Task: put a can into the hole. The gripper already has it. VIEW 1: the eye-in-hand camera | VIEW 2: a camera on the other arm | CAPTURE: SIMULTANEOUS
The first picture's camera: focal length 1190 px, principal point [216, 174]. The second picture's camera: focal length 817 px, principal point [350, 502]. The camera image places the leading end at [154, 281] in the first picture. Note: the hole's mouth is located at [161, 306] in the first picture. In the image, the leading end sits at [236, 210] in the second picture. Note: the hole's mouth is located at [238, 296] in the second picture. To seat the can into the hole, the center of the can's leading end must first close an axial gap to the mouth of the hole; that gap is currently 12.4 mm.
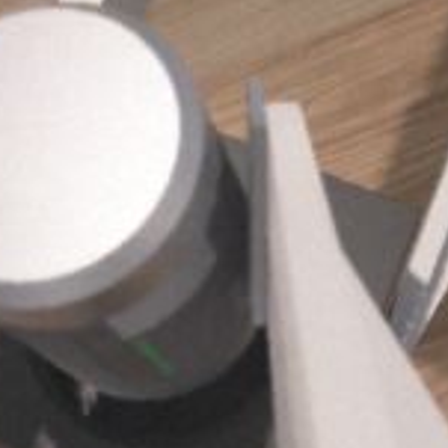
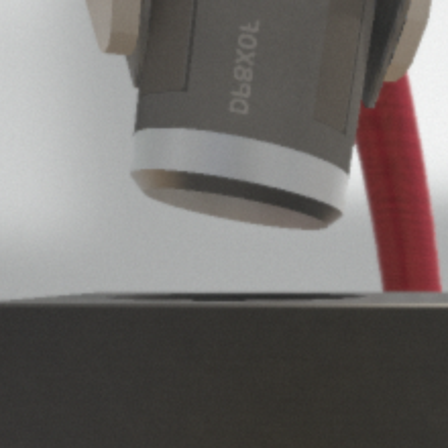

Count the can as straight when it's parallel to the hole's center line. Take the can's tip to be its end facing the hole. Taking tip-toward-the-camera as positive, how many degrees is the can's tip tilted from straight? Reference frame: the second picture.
3 degrees
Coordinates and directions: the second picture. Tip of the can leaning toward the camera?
Yes
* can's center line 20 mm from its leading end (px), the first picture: [113, 233]
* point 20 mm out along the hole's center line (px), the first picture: [152, 263]
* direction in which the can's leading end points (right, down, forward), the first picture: [0.19, 0.36, 0.91]
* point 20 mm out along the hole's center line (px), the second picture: [233, 156]
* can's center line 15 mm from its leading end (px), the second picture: [250, 104]
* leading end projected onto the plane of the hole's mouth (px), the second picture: [239, 296]
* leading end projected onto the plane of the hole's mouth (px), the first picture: [159, 307]
